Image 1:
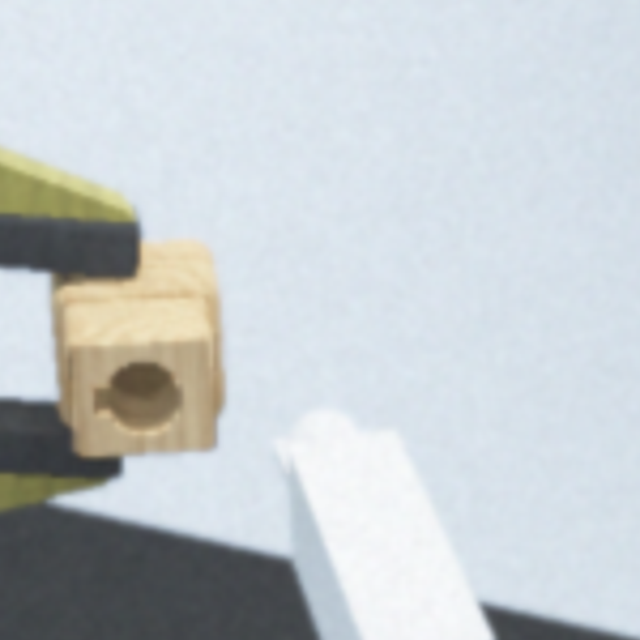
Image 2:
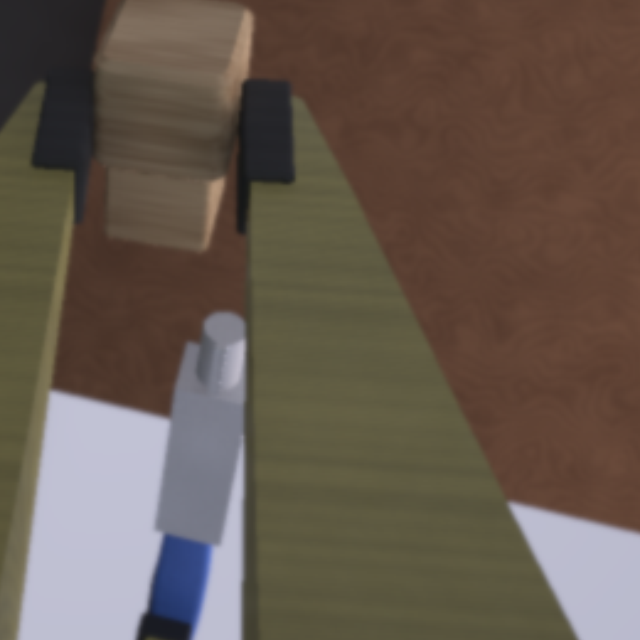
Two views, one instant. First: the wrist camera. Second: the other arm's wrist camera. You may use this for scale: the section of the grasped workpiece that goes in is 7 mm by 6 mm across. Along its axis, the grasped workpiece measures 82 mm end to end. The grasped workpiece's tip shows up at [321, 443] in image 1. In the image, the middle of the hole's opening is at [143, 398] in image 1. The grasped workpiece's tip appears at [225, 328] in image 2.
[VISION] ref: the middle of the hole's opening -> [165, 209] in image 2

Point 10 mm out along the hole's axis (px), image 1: [147, 440]
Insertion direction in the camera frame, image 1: [-0.11, -0.57, 0.82]
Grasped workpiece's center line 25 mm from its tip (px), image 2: [205, 443]
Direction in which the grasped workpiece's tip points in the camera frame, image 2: [0.05, -0.76, -0.65]
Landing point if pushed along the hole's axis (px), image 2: [243, 148]
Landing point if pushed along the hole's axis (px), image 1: [291, 318]
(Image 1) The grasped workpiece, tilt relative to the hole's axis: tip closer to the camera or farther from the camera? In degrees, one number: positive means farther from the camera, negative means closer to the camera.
-4
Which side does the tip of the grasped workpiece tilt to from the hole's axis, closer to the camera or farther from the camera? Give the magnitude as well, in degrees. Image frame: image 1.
4° closer
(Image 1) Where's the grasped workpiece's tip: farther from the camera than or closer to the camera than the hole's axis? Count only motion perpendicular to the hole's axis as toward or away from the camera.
Closer
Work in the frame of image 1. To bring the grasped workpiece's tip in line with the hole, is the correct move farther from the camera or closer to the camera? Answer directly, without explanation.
Farther
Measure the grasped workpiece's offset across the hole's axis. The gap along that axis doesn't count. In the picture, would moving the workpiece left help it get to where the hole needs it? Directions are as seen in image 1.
Yes
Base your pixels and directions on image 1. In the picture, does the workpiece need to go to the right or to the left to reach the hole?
It needs to go to the left.
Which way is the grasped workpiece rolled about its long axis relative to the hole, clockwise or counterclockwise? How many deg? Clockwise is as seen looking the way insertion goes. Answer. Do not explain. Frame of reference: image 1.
1° counterclockwise
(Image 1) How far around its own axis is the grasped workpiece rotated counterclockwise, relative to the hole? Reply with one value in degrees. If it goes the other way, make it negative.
1
